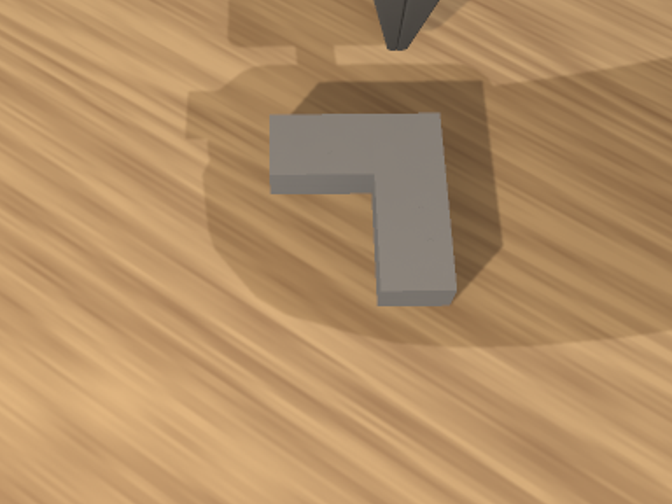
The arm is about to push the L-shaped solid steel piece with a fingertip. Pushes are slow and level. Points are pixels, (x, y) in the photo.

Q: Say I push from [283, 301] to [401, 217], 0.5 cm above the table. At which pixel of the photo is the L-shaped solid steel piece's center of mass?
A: [377, 188]

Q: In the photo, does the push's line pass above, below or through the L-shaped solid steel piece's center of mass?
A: Below it

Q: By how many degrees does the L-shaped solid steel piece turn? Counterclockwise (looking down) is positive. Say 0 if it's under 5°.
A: 23
